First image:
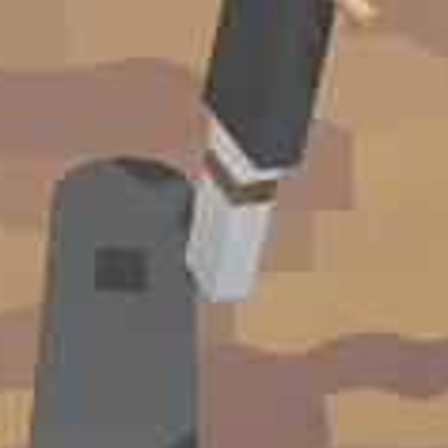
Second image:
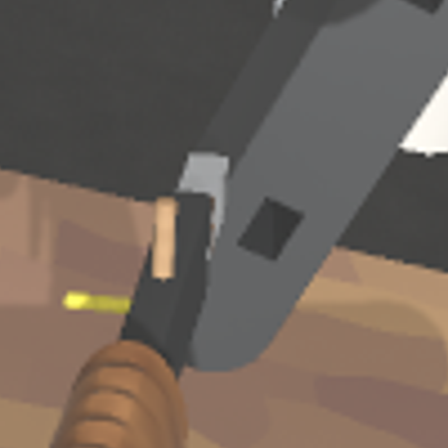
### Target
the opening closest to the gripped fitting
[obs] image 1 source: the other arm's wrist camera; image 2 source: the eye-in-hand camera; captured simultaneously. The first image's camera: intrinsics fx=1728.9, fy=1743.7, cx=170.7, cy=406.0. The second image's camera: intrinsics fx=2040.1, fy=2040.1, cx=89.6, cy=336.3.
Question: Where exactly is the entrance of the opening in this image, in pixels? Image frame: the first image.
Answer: [120, 269]
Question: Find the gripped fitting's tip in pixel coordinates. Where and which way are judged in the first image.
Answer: [216, 279]
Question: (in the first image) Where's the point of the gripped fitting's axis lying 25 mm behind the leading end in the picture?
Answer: [273, 25]
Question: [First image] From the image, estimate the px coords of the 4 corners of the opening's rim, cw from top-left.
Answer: [96, 249], [146, 249], [145, 290], [94, 290]
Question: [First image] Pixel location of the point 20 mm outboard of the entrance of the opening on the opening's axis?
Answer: [116, 66]
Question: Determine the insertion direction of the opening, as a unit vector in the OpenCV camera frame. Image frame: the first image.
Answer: [0.00, 0.77, 0.64]
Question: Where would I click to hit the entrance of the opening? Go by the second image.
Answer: [270, 229]
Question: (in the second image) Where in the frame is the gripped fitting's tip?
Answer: [208, 180]
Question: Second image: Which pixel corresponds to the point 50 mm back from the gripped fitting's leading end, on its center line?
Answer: [125, 431]
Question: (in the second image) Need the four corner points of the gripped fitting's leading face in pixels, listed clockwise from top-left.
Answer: [191, 152], [228, 155], [225, 207], [188, 204]
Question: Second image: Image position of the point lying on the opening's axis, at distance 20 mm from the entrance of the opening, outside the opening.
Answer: [275, 340]
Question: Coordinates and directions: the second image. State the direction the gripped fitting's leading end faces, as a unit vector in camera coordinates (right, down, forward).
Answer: [0.18, -0.46, 0.87]
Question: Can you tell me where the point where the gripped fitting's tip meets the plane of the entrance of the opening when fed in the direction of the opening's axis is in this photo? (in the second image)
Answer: [208, 176]
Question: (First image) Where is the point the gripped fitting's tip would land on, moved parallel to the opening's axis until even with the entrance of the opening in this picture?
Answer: [216, 286]
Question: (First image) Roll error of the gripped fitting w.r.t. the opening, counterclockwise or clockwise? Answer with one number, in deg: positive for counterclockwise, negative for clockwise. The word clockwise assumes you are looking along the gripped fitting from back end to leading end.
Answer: 25
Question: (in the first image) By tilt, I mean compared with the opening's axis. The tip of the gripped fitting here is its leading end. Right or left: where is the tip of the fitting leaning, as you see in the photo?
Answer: left
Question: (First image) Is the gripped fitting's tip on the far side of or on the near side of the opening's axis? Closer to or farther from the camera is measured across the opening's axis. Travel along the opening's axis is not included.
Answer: Near side
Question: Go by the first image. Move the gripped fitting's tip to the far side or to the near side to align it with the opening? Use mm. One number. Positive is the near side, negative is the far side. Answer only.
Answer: -2.6
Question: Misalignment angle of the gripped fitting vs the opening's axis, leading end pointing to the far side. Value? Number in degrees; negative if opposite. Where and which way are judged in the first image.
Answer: 2
